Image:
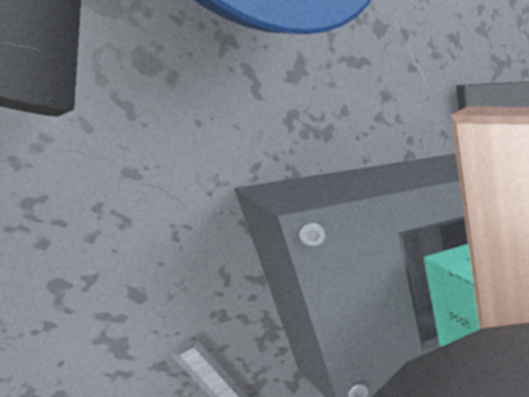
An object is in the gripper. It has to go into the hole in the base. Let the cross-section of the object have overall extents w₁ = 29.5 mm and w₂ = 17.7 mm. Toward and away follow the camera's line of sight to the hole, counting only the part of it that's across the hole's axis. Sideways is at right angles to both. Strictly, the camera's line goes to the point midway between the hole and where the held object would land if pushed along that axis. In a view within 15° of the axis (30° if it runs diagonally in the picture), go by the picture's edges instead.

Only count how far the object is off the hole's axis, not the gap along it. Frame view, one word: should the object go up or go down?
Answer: up
